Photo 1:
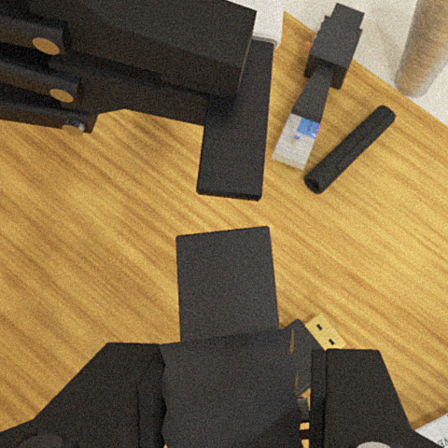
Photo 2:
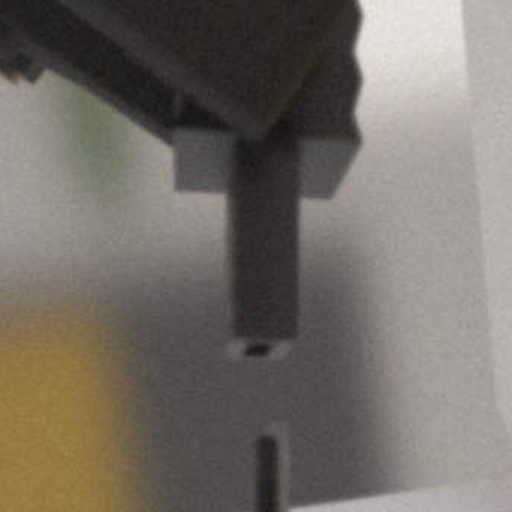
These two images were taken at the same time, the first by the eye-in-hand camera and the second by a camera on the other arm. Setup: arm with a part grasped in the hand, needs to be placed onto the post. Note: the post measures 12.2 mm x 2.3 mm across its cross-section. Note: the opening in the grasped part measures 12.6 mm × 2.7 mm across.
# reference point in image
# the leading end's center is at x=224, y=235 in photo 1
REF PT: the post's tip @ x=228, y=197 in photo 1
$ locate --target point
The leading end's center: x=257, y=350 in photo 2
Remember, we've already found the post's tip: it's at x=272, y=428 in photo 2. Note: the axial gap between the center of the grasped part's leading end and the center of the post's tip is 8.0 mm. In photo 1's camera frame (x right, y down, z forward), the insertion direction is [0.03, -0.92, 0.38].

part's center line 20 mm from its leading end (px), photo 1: x=232, y=349
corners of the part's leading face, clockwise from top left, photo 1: x=174, y=235, x=269, y=224, x=270, y=235, x=181, y=245
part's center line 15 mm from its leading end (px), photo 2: x=260, y=206
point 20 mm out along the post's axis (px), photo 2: x=271, y=231
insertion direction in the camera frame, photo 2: [0.00, 1.00, 0.05]
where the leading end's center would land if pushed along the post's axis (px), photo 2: x=258, y=428
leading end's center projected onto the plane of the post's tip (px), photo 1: x=228, y=194
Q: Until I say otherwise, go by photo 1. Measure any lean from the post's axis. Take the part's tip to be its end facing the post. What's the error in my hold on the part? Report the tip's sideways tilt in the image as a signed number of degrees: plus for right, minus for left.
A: -10°
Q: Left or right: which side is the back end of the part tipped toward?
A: Right
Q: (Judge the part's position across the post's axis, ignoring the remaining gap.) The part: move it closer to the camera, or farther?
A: Farther
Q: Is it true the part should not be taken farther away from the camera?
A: No
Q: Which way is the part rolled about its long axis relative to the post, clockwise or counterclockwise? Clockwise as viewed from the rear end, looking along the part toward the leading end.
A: counterclockwise
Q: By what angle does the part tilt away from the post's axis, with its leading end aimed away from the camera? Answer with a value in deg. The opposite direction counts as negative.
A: -1
